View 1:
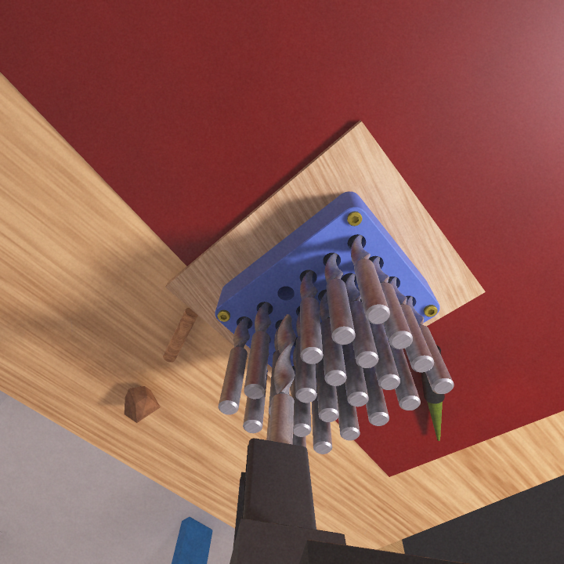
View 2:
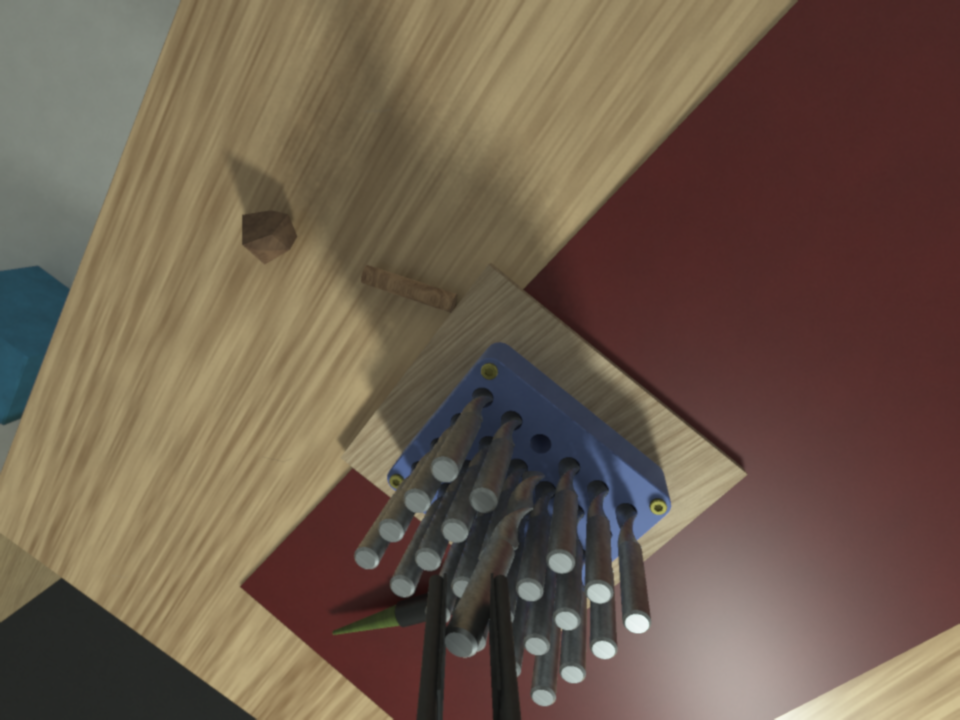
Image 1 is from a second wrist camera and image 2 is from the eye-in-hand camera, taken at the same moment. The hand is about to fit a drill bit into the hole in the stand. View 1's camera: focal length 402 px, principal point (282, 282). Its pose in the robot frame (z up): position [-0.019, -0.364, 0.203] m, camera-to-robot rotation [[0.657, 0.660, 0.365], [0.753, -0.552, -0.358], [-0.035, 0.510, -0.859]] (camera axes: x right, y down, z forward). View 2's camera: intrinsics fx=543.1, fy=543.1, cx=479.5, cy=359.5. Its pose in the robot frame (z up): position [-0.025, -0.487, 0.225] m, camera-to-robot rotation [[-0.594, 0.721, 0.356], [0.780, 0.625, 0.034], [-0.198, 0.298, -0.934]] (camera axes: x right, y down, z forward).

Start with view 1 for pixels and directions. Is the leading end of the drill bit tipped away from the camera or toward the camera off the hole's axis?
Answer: toward
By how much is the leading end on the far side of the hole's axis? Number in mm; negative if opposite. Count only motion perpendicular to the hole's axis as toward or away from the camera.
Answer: 0.5
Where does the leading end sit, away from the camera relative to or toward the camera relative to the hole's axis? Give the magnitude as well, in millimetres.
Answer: away, 0.5 mm
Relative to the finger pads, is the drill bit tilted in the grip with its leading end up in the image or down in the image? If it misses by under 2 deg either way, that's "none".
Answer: up
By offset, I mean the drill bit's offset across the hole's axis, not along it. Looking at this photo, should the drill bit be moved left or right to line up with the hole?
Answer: It should be moved left.
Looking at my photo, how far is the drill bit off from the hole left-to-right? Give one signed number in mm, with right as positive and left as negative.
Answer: +1.4 mm
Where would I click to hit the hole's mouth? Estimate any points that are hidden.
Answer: (286, 293)
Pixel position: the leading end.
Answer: (287, 320)
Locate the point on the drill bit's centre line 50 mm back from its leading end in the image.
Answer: (282, 413)
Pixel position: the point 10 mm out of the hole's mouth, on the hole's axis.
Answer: (285, 304)
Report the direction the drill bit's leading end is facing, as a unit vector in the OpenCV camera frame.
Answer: [0.05, -0.60, 0.80]
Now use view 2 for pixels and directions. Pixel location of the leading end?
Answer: (533, 475)
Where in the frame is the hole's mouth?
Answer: (540, 443)
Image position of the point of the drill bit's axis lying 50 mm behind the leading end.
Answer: (494, 563)
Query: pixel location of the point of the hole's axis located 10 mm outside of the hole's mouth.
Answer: (538, 455)
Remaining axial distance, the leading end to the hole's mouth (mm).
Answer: 23.0 mm
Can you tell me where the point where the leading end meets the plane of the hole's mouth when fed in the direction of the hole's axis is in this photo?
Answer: (539, 447)
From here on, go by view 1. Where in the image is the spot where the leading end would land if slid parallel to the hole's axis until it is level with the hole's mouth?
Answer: (288, 294)
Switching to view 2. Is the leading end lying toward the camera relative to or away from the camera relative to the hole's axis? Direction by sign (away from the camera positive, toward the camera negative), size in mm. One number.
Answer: 1.5
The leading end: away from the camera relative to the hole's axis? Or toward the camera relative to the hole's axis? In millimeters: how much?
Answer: away, 1.5 mm
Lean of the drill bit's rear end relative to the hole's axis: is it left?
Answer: yes
